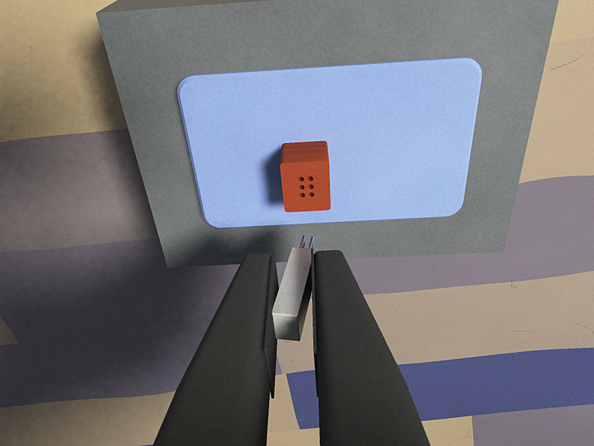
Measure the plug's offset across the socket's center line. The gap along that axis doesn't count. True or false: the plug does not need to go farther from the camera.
True
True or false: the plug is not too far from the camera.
False
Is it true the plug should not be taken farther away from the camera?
Yes
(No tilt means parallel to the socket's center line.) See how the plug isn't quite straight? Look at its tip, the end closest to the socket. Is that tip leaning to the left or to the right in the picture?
Right
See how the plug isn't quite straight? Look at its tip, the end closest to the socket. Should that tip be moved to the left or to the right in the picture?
Left
